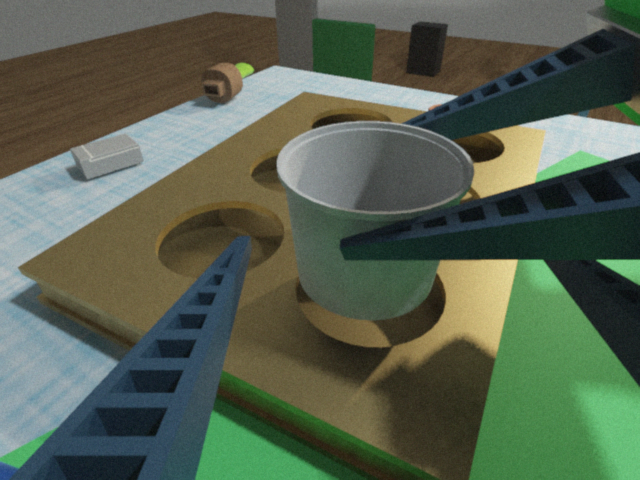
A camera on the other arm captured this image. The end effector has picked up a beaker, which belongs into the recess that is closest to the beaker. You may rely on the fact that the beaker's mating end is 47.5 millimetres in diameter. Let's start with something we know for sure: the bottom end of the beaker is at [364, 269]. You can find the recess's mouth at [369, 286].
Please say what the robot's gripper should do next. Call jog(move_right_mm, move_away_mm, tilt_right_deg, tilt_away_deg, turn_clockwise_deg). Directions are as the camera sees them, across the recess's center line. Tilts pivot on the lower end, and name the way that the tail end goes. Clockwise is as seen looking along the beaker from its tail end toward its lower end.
jog(2.3, 2.9, 0, 0, 0)
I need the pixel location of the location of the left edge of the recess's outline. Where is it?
[297, 279]
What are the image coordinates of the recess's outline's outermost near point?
[364, 346]
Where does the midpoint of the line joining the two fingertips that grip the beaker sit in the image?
[350, 193]
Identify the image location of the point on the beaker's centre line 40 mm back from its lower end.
[372, 168]
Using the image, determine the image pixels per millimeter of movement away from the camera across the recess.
1.9
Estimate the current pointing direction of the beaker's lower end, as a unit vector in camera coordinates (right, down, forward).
[0.02, 0.78, 0.62]
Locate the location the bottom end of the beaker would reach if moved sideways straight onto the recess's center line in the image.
[371, 264]
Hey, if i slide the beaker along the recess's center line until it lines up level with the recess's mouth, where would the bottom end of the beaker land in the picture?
[362, 291]
